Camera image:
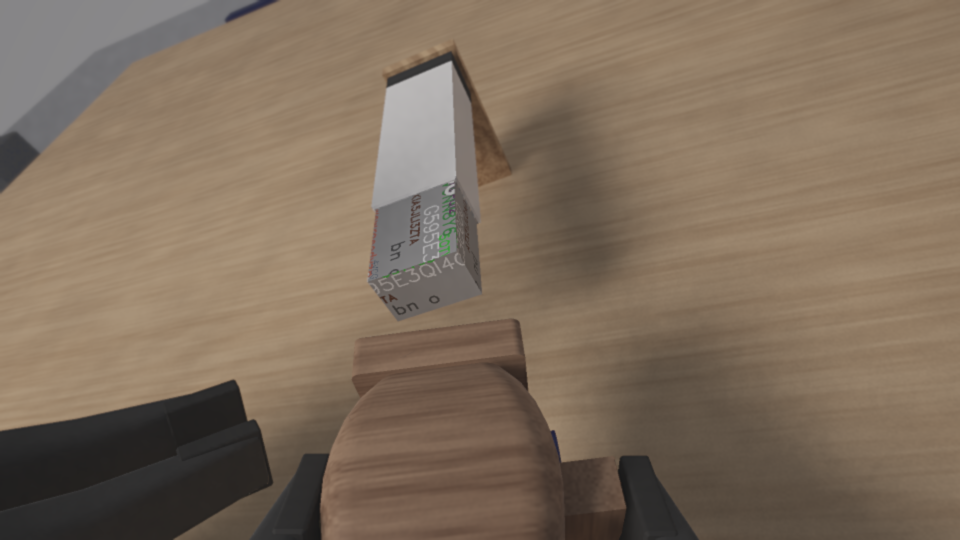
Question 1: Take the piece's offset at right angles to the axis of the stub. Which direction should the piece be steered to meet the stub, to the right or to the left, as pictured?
It should be steered to the left.
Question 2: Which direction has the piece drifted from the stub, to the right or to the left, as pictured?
It has drifted to the right.
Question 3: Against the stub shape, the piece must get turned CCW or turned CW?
CCW
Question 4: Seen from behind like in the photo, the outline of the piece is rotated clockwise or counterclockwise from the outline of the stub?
clockwise
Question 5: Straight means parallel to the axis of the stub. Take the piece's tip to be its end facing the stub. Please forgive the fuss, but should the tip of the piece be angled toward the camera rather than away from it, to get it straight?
No
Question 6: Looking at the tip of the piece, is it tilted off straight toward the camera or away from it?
Toward
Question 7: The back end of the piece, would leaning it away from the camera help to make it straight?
No
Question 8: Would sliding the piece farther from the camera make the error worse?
No
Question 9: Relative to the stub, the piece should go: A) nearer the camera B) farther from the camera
B
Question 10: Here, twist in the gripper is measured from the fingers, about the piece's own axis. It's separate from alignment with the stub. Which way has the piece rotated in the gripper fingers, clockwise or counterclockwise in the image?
Counterclockwise
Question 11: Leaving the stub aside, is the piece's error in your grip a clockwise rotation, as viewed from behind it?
No
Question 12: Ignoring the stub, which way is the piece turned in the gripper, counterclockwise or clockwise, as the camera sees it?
It's turned counterclockwise in the gripper.
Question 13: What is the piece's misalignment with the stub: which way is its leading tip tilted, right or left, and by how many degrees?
Left, 2 degrees
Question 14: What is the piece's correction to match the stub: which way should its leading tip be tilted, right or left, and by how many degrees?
Right, 2 degrees
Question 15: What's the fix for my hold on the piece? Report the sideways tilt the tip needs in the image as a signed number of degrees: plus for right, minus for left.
2°
